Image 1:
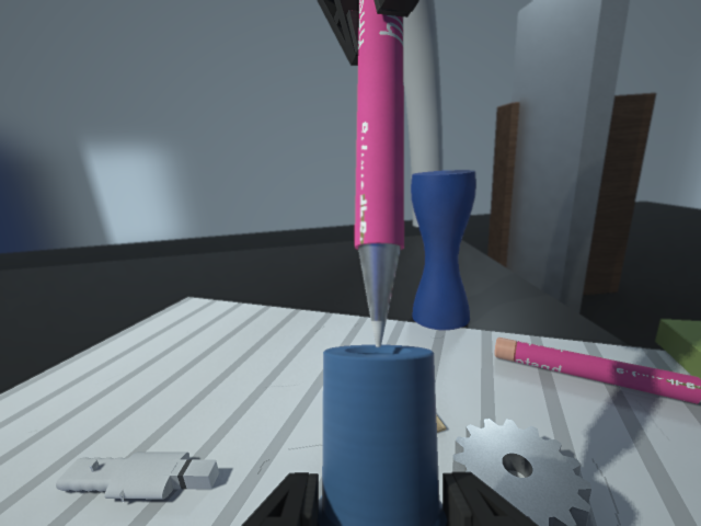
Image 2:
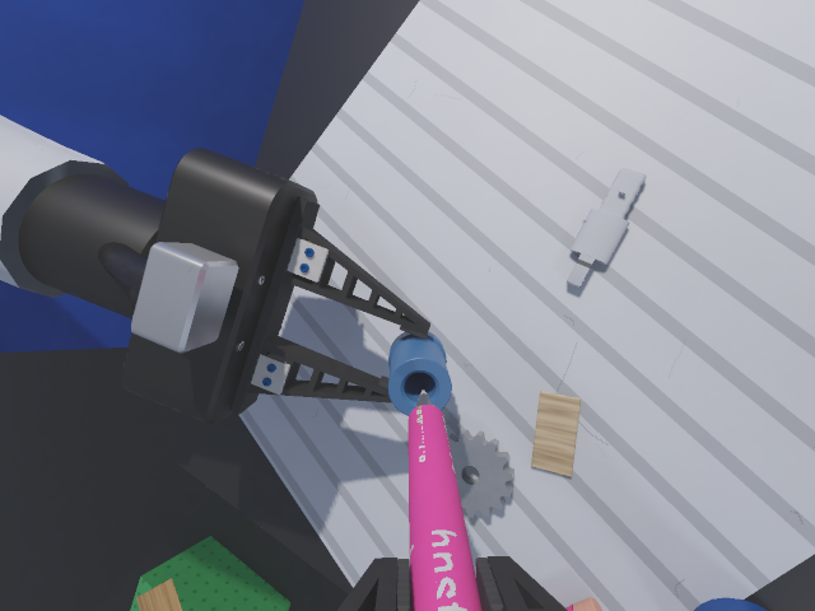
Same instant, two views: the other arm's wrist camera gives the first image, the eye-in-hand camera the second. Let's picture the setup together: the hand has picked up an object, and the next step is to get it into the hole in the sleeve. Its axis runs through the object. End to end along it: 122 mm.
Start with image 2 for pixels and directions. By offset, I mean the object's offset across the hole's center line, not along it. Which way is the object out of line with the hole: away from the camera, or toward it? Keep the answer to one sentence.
It is out of line away from the camera.

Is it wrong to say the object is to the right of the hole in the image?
No
